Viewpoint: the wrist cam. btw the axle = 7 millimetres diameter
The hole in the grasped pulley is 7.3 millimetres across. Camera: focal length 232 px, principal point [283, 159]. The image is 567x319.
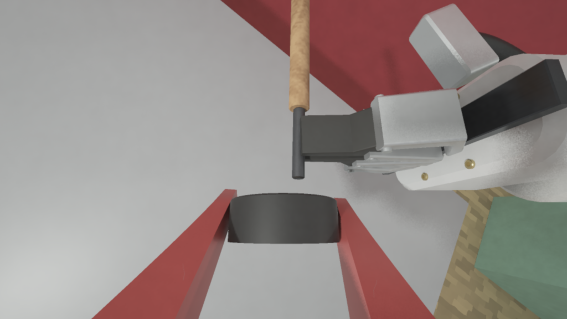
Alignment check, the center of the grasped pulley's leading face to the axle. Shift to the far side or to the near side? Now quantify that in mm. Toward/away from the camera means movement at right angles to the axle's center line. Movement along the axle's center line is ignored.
Can't tell exactly from this view: probably between 5 mm to the near side and 8 mm to the far side. A closer look or another angle would help.
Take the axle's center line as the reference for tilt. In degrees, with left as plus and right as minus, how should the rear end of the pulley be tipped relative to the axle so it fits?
+2°
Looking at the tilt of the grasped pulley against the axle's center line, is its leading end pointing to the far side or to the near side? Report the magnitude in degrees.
Far side, 3 deg
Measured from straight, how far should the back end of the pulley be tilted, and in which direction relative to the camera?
3°, away from the camera
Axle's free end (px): [298, 178]
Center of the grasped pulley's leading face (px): [283, 201]
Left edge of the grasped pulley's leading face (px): [232, 201]
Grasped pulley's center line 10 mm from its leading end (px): [283, 221]
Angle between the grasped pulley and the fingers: 46 deg
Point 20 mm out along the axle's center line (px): [297, 217]
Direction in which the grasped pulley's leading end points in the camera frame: [0.00, -0.95, 0.31]
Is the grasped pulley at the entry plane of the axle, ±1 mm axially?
No
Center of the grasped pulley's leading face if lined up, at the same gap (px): [297, 202]
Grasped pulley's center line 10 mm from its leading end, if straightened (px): [283, 221]
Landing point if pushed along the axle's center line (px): [284, 177]
